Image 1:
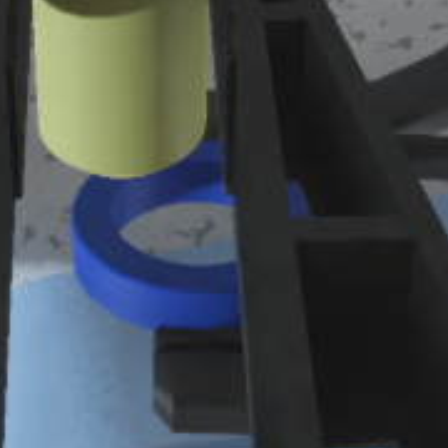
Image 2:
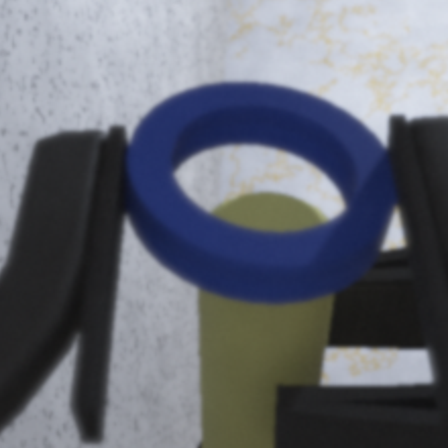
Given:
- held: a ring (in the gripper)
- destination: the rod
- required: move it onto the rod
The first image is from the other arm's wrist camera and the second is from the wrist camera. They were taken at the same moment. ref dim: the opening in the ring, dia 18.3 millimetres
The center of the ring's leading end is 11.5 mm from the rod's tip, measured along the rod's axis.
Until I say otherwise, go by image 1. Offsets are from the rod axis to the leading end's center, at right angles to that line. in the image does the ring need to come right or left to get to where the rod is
left
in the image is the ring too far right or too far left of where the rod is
too far right
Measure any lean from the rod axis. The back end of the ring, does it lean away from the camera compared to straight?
No
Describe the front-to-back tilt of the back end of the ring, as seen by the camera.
Leaning toward the camera
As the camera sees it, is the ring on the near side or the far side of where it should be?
the far side
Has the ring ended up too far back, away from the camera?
Yes
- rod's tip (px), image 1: [122, 135]
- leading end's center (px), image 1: [198, 210]
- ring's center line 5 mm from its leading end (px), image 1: [198, 249]
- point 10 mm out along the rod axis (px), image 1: [123, 211]
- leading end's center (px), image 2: [257, 204]
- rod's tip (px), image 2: [268, 228]
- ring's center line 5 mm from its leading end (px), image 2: [264, 168]
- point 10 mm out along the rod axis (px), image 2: [272, 164]
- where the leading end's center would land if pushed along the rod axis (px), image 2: [253, 278]
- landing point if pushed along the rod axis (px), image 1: [199, 124]
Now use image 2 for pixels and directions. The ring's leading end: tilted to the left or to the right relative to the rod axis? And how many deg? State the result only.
left, 6°
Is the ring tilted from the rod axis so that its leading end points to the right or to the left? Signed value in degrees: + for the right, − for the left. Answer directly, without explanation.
-6
